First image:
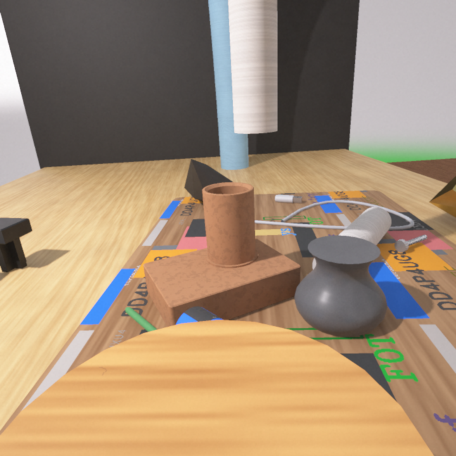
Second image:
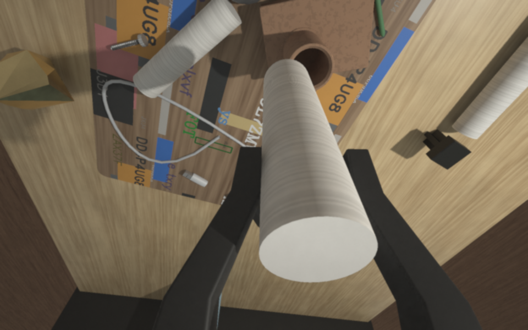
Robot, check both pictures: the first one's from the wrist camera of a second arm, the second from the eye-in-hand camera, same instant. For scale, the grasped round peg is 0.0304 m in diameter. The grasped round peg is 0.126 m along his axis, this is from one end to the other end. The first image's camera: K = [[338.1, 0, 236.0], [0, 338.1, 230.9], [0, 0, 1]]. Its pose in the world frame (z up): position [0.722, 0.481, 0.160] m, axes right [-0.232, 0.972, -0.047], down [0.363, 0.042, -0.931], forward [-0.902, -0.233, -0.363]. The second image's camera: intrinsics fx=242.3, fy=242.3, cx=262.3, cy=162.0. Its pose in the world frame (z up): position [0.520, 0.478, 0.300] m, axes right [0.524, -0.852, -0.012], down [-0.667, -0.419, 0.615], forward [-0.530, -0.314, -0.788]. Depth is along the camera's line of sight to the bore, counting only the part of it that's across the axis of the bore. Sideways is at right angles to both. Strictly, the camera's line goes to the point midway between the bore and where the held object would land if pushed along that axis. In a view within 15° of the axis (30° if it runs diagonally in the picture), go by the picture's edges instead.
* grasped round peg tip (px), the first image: (255, 131)
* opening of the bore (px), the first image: (228, 188)
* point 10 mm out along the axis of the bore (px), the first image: (227, 174)
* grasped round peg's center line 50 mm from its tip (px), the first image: (253, 51)
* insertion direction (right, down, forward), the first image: [0.05, 0.93, 0.36]
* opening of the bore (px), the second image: (310, 69)
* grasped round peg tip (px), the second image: (286, 82)
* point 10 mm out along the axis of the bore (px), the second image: (312, 73)
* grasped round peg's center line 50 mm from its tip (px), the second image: (292, 117)
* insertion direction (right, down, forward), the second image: [0.01, -0.62, 0.79]
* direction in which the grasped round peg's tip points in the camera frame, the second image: [0.01, -0.62, 0.79]
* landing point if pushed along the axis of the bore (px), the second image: (283, 65)
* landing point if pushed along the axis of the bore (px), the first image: (257, 185)
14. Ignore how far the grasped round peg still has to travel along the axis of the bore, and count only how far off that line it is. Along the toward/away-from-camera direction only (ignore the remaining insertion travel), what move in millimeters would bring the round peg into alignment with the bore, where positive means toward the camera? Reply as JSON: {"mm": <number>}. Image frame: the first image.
{"mm": 4}
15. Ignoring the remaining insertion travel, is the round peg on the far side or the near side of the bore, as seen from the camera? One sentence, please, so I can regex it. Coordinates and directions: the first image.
It is on the far side.
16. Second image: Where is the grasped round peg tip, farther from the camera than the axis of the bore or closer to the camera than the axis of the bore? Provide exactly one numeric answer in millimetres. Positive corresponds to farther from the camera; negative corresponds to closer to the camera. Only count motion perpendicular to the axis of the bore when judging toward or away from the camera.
-11
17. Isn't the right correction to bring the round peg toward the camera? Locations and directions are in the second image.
No
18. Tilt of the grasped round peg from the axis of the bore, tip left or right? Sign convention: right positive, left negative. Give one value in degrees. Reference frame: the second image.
0
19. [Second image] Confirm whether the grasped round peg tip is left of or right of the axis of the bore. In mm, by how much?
left, 19 mm
